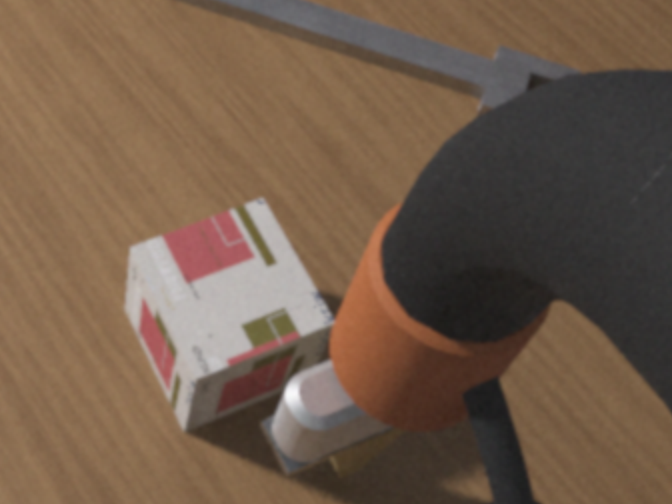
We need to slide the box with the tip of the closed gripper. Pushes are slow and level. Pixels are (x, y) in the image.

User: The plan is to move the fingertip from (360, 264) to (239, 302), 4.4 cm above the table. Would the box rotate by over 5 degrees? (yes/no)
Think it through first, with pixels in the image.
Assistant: In the image, it goes mostly left.
The center of mass is at (223, 315). Projected to the push's height, it's at (225, 306).
The push's line passes through the center of mass.
Pushing left, through the center of mass, slides it with almost no turn.
Answer: no
